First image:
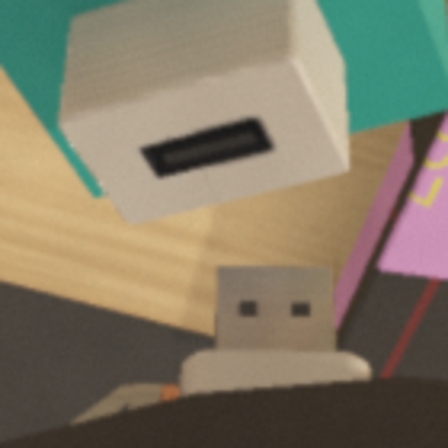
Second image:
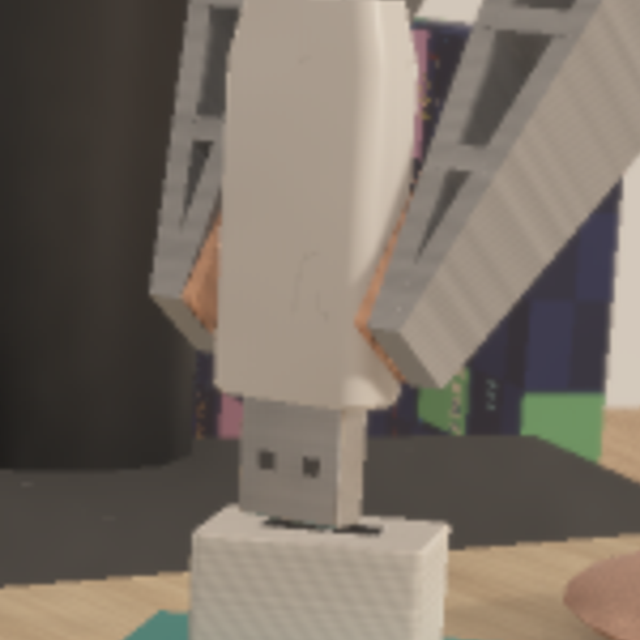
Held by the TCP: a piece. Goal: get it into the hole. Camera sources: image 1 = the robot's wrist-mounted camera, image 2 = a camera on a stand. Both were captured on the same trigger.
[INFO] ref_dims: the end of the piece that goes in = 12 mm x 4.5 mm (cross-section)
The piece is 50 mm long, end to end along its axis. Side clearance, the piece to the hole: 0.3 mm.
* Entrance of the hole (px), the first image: [205, 148]
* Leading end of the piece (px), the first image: [273, 277]
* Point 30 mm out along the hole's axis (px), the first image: [198, 410]
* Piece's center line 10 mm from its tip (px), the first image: [274, 357]
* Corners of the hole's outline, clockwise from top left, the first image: [136, 147], [256, 115], [274, 149], [157, 179]
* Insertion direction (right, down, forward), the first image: [0.01, -0.75, 0.66]
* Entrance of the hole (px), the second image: [322, 527]
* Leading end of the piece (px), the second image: [298, 518]
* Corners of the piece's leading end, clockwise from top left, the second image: [236, 512], [262, 506], [361, 523], [336, 529]
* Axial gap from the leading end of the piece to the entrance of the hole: 4.0 mm
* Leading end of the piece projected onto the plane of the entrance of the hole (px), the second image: [296, 557]
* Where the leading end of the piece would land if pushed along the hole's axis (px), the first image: [273, 247]
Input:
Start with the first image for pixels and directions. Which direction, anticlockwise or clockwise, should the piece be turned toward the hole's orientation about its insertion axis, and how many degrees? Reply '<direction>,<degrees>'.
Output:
anticlockwise,22.2
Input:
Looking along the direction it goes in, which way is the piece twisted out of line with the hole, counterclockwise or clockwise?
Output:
It's twisted 22.2° clockwise out of line.
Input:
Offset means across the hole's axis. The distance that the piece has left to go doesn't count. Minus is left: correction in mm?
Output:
-6.9 mm
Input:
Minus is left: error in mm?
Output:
6.9 mm
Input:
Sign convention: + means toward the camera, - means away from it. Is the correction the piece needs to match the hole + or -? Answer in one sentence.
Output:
The correction is +.
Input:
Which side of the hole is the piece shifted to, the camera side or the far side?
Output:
The far side, 15.4 mm.
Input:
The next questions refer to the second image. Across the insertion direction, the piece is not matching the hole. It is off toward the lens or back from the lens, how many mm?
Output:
Toward the lens, 16.7 mm.
